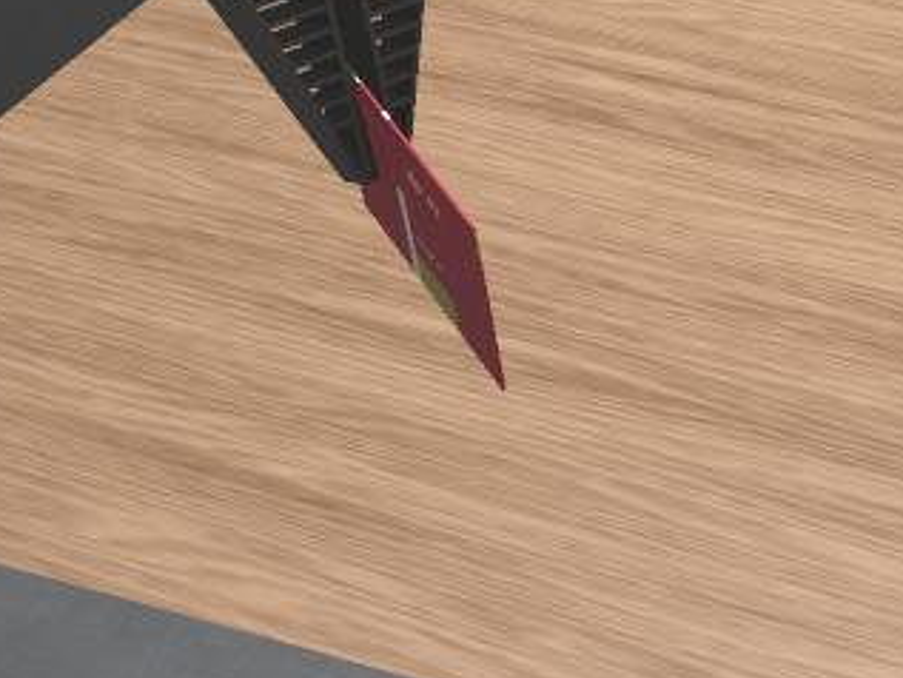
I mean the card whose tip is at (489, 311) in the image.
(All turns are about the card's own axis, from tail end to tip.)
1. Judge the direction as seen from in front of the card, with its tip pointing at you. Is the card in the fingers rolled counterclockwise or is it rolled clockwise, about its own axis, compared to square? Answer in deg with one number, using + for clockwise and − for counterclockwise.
-8
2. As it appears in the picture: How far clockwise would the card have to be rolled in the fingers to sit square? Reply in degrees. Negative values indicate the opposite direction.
8
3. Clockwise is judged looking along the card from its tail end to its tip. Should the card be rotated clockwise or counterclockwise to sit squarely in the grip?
counterclockwise
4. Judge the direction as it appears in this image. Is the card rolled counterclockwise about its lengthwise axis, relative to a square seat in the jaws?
yes
